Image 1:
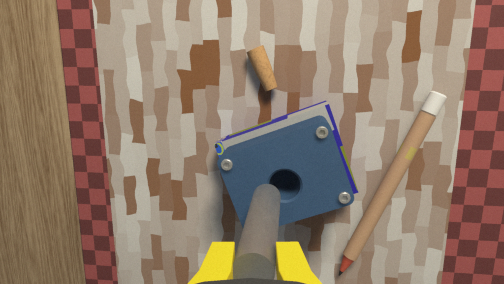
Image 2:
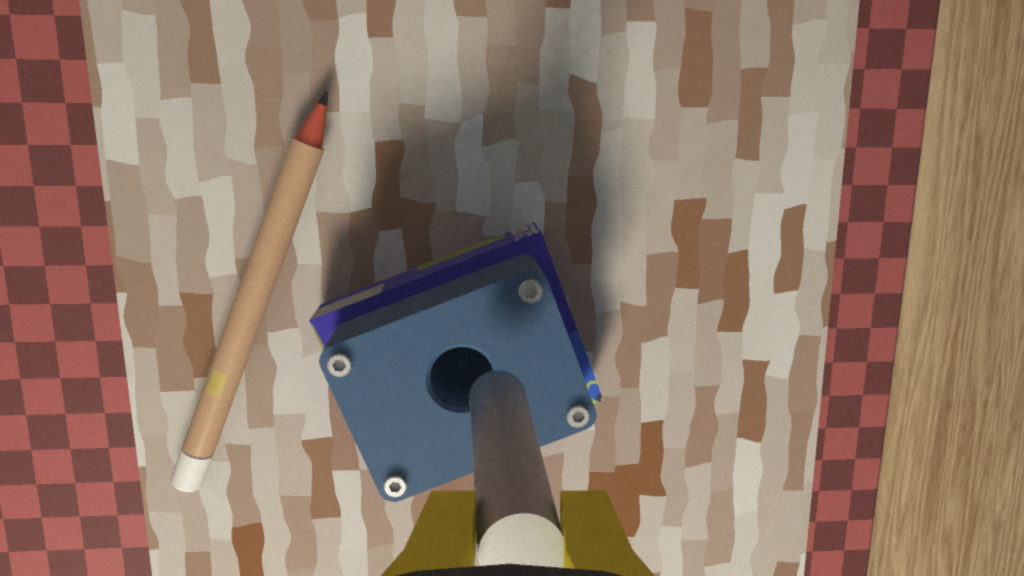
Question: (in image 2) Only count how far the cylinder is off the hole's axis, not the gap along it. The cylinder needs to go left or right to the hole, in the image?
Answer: Left

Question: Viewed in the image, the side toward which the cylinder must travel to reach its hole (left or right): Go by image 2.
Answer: Left

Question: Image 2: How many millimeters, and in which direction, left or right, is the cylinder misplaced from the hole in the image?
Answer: 9.2 mm, right
